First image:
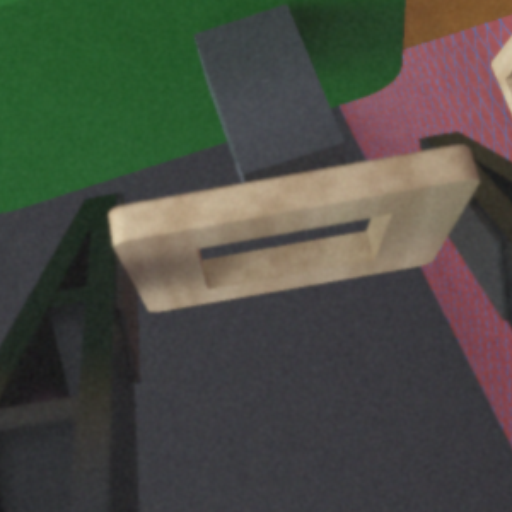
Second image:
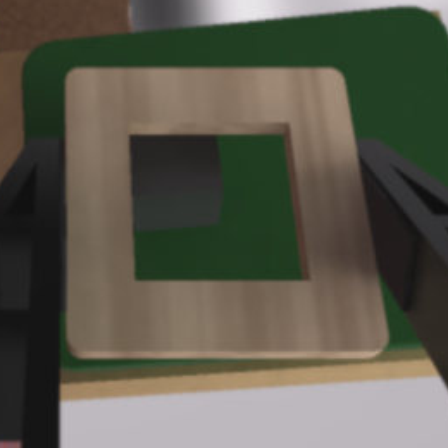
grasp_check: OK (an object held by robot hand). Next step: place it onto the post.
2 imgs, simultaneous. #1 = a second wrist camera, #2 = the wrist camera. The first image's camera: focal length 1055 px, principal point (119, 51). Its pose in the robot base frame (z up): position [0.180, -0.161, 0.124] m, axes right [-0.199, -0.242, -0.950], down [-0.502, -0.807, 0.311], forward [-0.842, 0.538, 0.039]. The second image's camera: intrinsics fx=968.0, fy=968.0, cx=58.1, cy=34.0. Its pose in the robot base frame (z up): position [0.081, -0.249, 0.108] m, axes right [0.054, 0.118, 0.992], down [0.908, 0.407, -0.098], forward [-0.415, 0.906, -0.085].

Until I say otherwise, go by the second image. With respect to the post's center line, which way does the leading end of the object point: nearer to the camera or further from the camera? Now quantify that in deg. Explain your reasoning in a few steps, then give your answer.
Leading end at (211, 209)
10 mm back along its center line: (221, 182)
If it were straight, that would be at (213, 191)
The difference has a component of 9.4 px further from the camera
At about 7.2 px/mm, that's 9.4 / 7.2 = 1.3 mm
Its tail end leans asin(1.3 / 10) = 7° that way, so its leading end points nearer to the camera
So: Nearer, 7°
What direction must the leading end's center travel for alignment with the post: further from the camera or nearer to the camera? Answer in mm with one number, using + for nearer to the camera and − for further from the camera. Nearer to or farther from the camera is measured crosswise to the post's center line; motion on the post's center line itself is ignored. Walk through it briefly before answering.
The second image: leading end at (211, 209), post at (170, 146)
The first image: leading end at (285, 223), post at (296, 179)
Let g be the gap along the axis, d the offset away from the second image's camera, and s the offset to the right in the second image
s ≈ 6.3 mm
In the second image it looks -9.2 mm out along the axis: 0.3 g + 0.95 d - 0.06 s = -9.2
In the first image it looks 4.9 mm out along the axis: 0.92 g + 0.38 d - 0.08 s = 4.9
Solving: g = 11.2 mm, d = -12.8 mm
So: -12.8
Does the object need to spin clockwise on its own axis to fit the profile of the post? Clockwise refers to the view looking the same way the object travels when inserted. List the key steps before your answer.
Across its leading end, its midline runs from (66, 209) to (356, 209)
Matched to the post, that would run from (66, 215) to (355, 202)
So it's rolled about 3° clockwise
So: No
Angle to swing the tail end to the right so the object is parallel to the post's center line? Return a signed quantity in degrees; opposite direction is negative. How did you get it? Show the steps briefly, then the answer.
Leading end at (211, 209)
10 mm back along its center line: (221, 182)
If it were straight, that would be at (213, 191)
The difference has a component of 8.1 px to the right
At about 7.48 px/mm, that's 8.1 / 7.48 = 1.1 mm
Its tail end leans asin(1.1 / 10) = 6° that way, so its leading end points to the left
So: -6
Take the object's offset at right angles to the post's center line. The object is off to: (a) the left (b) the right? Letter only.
b
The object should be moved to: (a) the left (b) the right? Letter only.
a
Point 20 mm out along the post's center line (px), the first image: (344, 306)
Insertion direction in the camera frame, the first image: [-0.24, -0.81, 0.54]
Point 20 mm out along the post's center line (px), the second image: (168, 104)
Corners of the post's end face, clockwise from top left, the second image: (120, 106), (212, 98), (223, 188), (127, 196)
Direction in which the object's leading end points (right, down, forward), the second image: [0.00, 0.52, 0.86]
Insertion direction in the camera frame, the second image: [0.12, 0.41, 0.91]
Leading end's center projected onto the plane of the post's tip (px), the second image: (209, 226)
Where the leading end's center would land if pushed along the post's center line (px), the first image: (258, 151)
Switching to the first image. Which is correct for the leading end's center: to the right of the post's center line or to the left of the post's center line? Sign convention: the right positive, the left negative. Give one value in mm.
-3.6
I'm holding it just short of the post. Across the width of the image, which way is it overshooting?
To the left.
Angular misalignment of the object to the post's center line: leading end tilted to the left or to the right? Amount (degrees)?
Right, 8°
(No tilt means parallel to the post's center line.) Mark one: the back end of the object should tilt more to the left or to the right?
right
